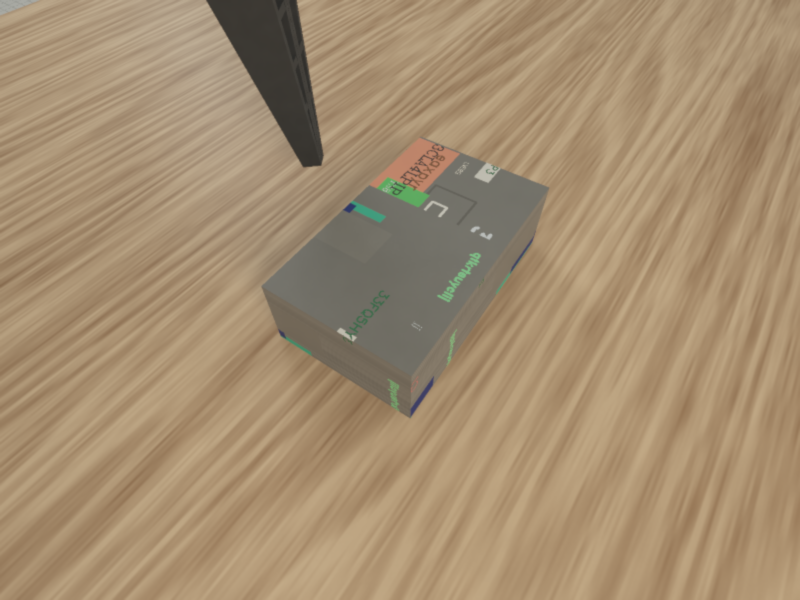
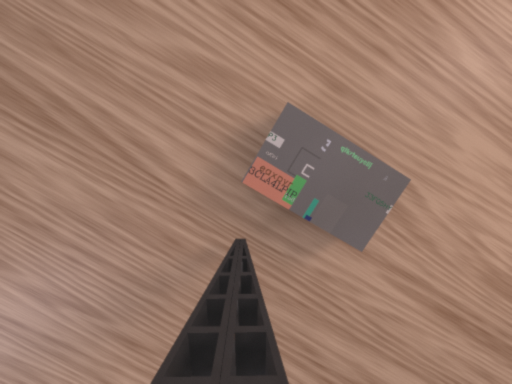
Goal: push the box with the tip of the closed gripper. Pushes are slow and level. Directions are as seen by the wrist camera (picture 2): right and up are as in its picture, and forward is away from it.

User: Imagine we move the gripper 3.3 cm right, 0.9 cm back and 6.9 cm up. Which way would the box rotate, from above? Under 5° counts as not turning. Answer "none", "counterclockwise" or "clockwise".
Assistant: clockwise
